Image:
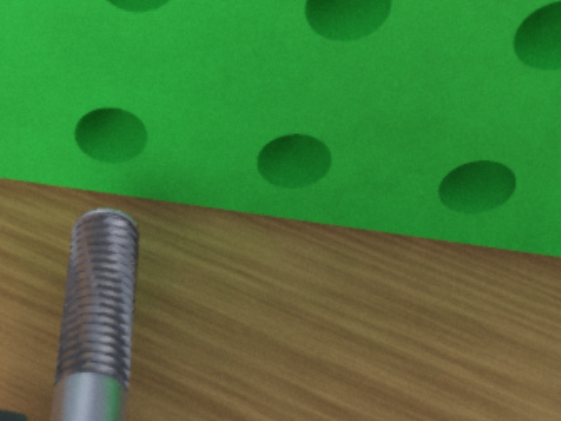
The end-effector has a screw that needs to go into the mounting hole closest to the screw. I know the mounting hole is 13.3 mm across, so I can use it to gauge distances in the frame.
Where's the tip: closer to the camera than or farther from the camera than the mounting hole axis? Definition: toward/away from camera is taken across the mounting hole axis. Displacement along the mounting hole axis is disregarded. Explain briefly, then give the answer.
Tip at (106, 230), mounting hole at (111, 136)
Gap along the axis ≈ 19.2 mm
Pushed straight in, it lands at (115, 154)
Its miss has a component of 17.7 px farther from the camera
Scale that way ≈ 4.13 px/mm
Offset = 17.7 / 4.13 = 4.3 mm
=> farther
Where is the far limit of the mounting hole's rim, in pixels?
(107, 162)
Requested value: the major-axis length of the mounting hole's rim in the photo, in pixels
73
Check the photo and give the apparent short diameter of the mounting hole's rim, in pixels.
55
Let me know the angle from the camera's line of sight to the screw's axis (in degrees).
46
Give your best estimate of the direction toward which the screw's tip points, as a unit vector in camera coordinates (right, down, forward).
[0.10, -0.80, 0.59]
